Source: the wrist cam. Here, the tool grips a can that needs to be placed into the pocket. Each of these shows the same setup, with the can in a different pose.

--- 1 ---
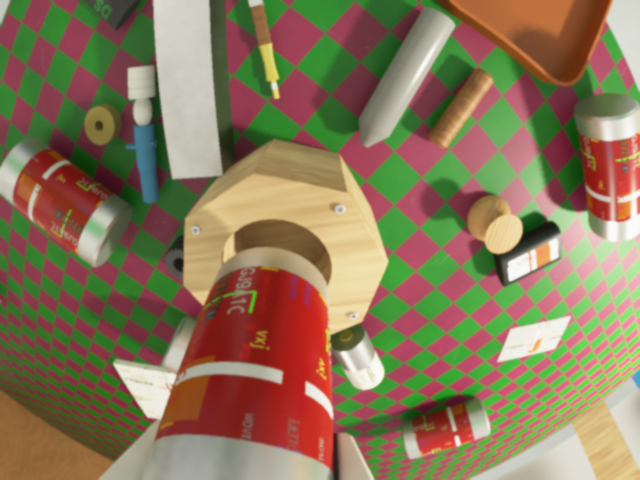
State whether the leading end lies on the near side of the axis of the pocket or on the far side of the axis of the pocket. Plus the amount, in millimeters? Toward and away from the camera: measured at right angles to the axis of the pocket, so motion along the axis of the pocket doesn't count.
0.0 mm
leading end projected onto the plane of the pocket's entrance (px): (275, 269)

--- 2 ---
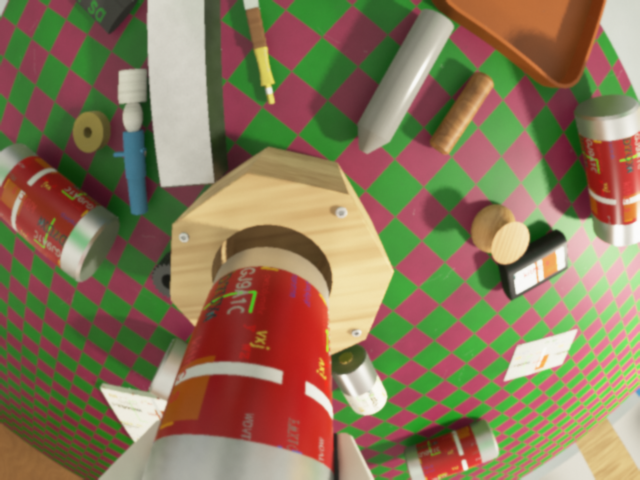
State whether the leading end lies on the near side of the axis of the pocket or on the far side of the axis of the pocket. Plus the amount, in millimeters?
far side, 4.1 mm
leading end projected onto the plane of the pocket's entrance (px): (272, 289)

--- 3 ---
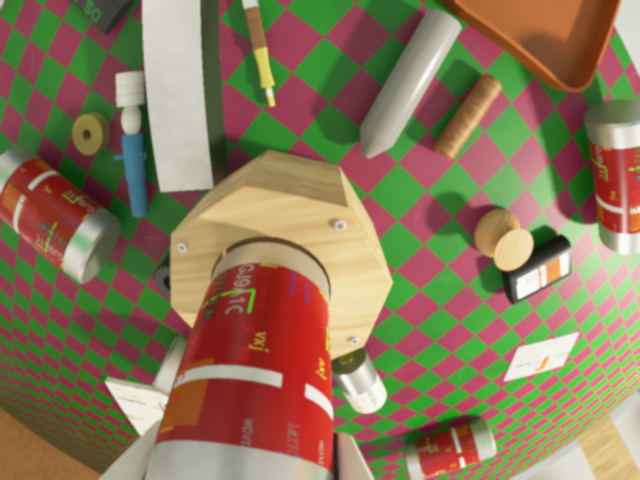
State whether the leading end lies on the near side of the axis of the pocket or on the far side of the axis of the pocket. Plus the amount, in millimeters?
near side, 3.4 mm
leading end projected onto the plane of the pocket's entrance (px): (271, 285)

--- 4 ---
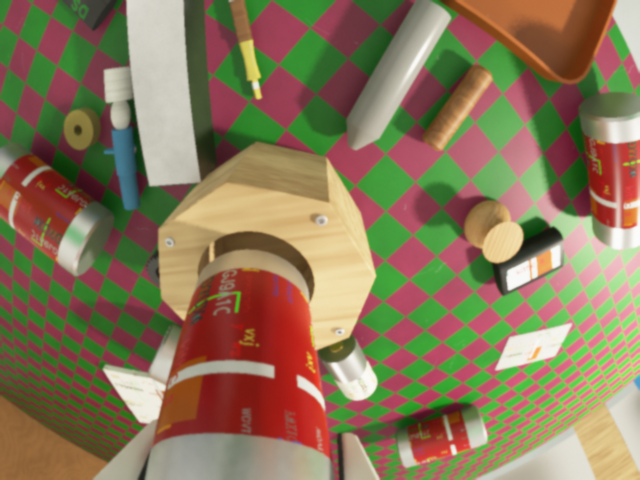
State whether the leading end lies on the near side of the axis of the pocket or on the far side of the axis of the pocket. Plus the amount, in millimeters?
far side, 2.6 mm
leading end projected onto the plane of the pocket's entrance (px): (254, 287)

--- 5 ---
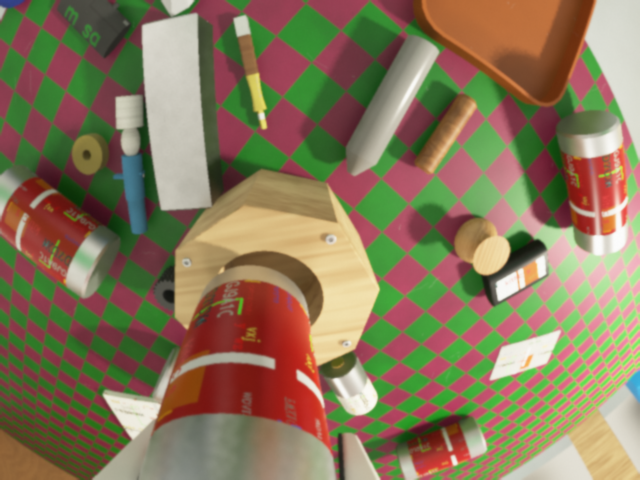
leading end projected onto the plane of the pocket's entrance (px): (255, 300)

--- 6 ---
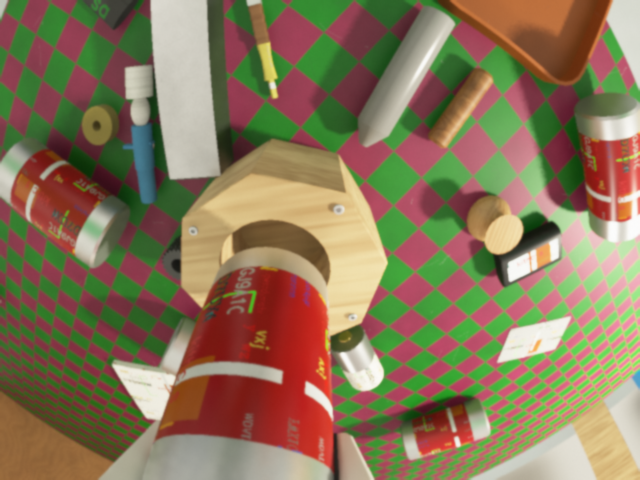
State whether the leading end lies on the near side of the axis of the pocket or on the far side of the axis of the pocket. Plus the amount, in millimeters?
far side, 0.4 mm
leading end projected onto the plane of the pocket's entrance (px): (274, 271)

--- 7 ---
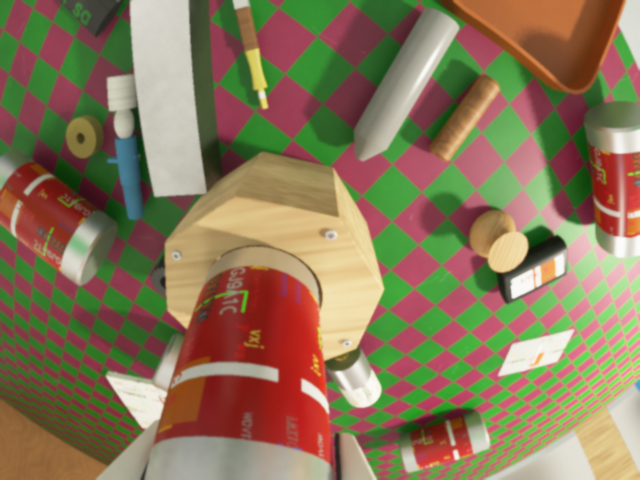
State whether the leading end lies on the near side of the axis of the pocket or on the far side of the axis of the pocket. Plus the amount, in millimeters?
near side, 4.0 mm
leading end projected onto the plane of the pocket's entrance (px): (261, 289)

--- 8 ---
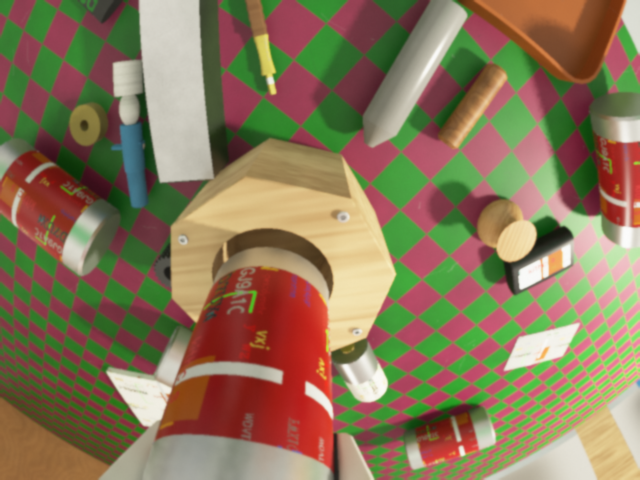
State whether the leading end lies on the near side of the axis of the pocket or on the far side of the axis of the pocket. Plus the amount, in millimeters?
far side, 3.9 mm
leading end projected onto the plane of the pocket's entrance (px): (271, 289)
